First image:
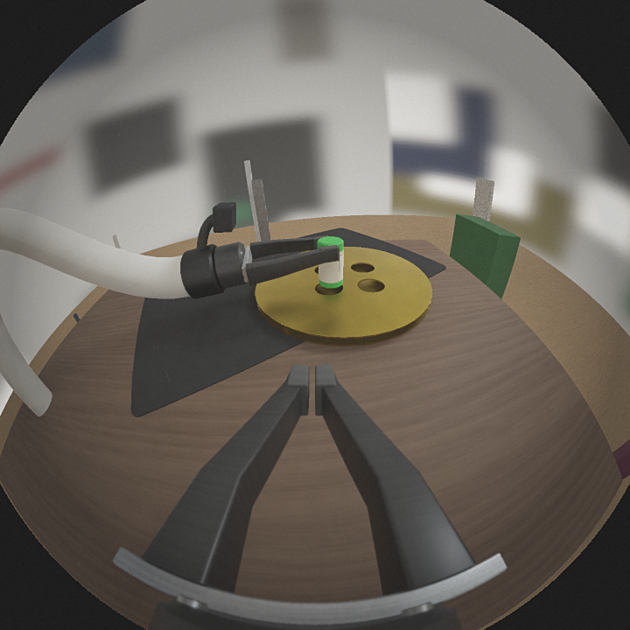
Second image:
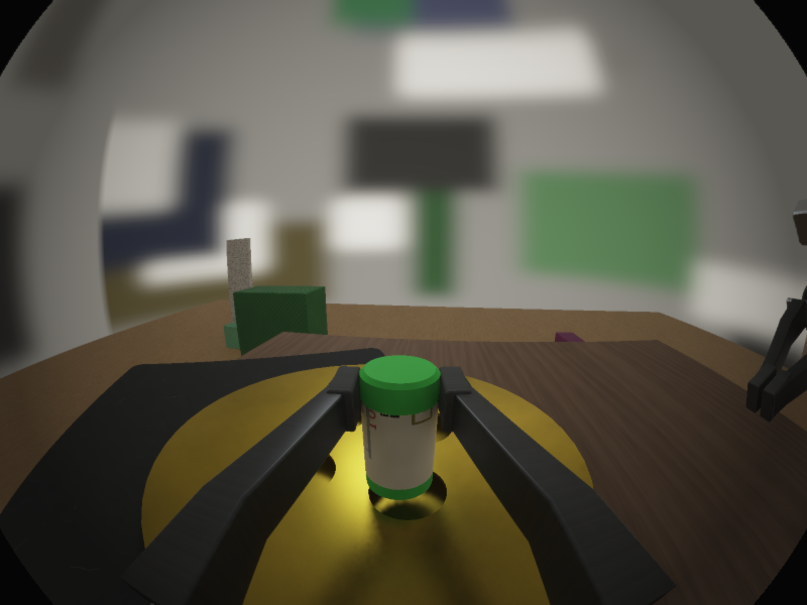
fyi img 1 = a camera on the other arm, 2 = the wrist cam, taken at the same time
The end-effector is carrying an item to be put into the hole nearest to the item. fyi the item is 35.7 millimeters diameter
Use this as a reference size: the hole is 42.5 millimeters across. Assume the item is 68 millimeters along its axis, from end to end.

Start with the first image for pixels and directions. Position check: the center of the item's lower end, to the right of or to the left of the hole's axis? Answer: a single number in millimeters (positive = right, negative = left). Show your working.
Bottom at (331, 283), hole at (329, 287)
Gap along the axis ≈ 4.6 mm
Pushed straight in, it lands at (331, 285)
Its miss has a component of 2.2 px right
Scale that way ≈ 0.66 px/mm
Offset = 2.2 / 0.66 = 3.3 mm
Answer: 3.3

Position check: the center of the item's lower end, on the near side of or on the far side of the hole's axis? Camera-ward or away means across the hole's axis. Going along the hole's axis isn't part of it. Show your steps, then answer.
The first image: bottom at (331, 283), hole at (329, 287)
The second image: bottom at (399, 479), hole at (407, 490)
Let g be the gap along the axis, d the offset away from the first image's camera, and s the offset to the right in the first image
s ≈ 3.3 mm
In the first image it looks 6.8 mm out along the axis: 0.86 g + 0.5 d = 6.8
In the second image it looks -4.7 mm across the axis (right is positive): -0.98 d + 0.22 s = -4.7
Solving: g = 4.7 mm, d = 5.5 mm
Answer: far side
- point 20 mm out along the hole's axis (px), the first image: (328, 275)
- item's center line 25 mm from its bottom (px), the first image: (330, 268)
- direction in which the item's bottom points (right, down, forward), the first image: [0.05, 0.79, 0.60]
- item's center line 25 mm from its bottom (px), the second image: (399, 445)
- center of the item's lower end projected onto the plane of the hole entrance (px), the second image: (399, 484)
